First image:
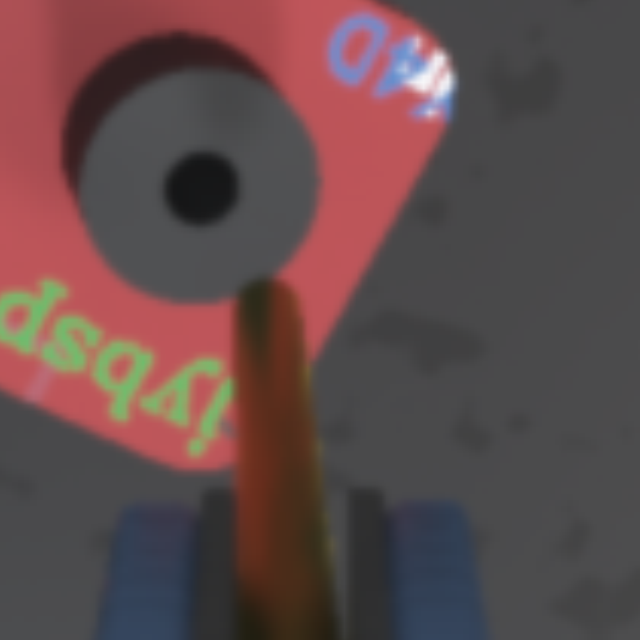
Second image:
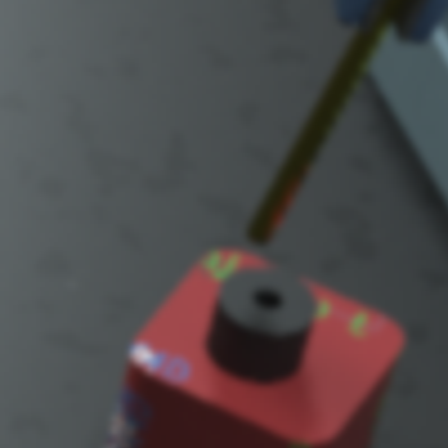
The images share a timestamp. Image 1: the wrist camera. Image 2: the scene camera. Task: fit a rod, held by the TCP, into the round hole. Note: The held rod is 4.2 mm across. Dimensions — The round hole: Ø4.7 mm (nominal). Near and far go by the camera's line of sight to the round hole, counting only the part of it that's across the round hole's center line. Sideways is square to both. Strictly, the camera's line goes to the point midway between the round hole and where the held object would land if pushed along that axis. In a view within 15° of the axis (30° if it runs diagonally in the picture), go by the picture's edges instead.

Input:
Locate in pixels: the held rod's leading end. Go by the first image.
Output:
(267, 311)

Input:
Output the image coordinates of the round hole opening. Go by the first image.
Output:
(202, 188)

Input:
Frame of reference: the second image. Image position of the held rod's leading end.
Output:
(257, 235)

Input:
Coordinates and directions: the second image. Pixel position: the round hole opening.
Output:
(268, 299)

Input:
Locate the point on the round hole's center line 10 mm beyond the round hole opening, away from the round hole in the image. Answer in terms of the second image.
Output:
(281, 250)

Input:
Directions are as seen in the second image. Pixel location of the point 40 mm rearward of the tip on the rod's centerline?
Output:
(360, 50)

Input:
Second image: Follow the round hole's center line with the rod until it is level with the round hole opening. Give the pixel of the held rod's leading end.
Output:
(247, 272)

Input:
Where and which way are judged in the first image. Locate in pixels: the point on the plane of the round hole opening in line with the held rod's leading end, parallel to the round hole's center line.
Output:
(244, 273)

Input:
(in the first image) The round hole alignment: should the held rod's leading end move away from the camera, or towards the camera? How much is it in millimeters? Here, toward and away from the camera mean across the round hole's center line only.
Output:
towards, 6.2 mm

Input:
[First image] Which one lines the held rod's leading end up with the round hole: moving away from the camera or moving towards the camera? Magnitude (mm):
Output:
towards, 6.2 mm

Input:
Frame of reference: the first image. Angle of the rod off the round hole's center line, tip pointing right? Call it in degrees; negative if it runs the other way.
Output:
6

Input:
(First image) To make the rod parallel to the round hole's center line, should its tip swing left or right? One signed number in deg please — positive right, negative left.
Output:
-6

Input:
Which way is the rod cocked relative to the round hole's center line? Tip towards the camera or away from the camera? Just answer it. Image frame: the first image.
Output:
away

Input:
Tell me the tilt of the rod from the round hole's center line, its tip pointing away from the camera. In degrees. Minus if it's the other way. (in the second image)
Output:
2
